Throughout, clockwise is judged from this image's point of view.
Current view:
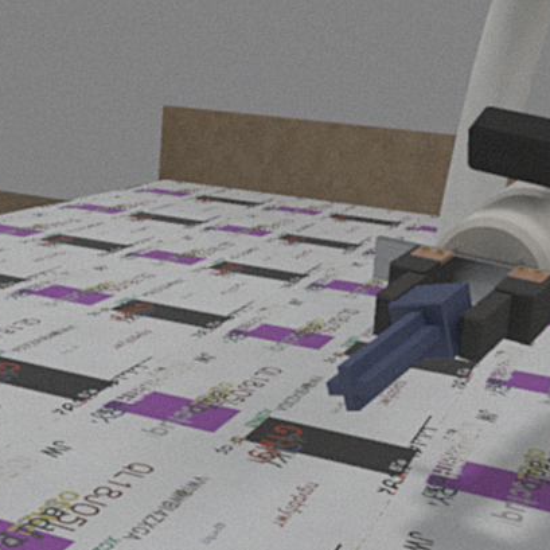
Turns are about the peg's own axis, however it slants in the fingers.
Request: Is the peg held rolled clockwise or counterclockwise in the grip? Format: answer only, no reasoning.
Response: Counterclockwise
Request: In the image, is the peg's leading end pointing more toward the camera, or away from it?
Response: Toward
